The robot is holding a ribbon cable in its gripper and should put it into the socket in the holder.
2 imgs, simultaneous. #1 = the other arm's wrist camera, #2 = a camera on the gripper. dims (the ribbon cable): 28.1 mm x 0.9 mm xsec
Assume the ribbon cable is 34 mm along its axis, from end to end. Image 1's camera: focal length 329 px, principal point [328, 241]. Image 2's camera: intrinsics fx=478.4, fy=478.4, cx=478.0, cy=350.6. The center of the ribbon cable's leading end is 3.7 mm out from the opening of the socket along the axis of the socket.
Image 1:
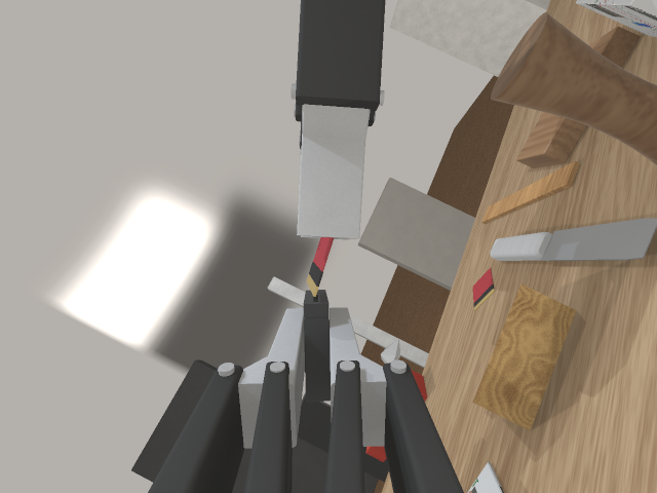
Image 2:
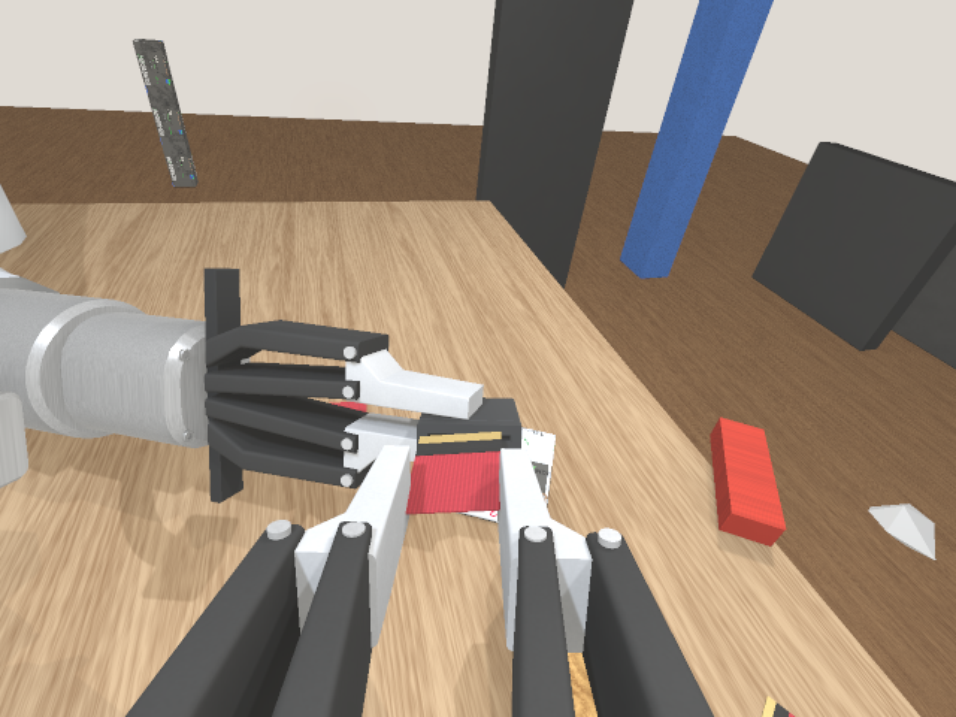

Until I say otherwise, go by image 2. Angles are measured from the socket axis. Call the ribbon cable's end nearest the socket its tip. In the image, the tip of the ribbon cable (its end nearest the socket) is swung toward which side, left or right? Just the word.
right

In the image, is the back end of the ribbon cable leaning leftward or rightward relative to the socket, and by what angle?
Leftward, 1.6°

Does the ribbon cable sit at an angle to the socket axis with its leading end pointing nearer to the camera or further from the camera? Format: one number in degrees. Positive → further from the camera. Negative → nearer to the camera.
-19.3

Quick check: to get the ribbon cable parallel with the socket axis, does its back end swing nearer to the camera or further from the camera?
Nearer

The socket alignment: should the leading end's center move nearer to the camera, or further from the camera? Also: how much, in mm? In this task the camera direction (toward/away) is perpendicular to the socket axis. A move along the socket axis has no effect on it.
2.1 mm further

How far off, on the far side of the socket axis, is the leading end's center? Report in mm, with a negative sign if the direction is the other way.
-2.1

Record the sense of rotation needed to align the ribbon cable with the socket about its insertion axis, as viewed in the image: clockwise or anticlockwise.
clockwise

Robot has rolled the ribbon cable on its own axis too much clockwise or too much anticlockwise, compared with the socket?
anticlockwise

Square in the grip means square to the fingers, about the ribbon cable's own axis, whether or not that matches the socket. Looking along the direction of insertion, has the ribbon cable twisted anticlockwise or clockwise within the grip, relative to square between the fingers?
anticlockwise

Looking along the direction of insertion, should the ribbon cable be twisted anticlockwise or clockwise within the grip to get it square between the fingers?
clockwise
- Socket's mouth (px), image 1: [315, 295]
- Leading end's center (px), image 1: [310, 288]
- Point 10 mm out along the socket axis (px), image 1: [315, 272]
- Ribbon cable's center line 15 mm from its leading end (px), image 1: [321, 254]
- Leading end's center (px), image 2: [460, 434]
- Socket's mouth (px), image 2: [469, 437]
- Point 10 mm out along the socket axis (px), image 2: [468, 448]
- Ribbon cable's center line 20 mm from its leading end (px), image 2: [454, 476]
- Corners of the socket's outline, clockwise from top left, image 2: [427, 433], [510, 436], [510, 441], [427, 439]
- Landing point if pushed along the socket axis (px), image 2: [460, 431]
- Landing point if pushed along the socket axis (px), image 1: [310, 297]

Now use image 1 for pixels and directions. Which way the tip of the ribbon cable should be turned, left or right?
It should be turned to the right.

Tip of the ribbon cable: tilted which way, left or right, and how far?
19.1° to the left
